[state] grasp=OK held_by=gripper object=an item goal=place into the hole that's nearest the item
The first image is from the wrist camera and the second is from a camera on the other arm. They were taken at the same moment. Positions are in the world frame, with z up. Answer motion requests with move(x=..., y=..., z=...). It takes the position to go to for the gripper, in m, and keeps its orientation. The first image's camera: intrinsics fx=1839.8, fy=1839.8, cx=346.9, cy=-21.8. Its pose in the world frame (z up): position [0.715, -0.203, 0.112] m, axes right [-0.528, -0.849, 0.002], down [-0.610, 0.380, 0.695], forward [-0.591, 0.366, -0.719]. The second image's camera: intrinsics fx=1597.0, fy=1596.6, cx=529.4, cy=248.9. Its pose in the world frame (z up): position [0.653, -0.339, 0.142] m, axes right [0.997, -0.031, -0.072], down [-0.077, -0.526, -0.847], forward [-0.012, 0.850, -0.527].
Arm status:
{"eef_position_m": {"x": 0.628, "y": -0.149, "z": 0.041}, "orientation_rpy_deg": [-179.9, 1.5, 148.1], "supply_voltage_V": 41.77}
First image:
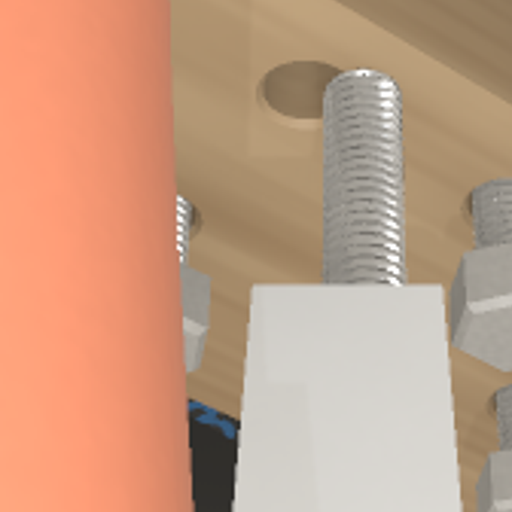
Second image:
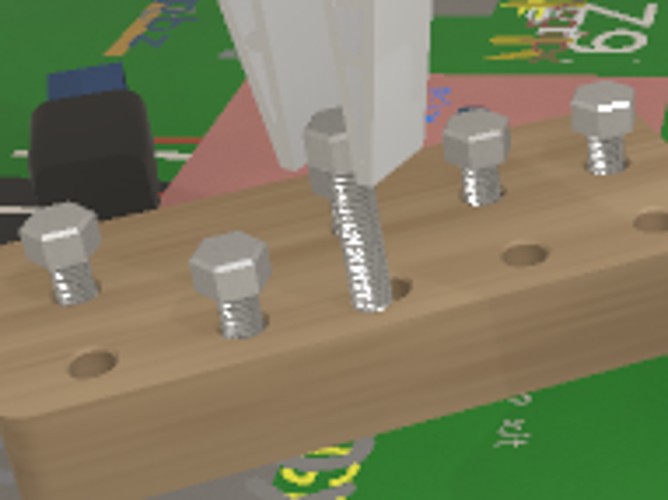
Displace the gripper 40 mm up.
move(x=0.628, y=-0.149, z=0.081)
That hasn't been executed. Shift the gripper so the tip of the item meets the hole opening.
move(x=0.630, y=-0.145, z=0.041)
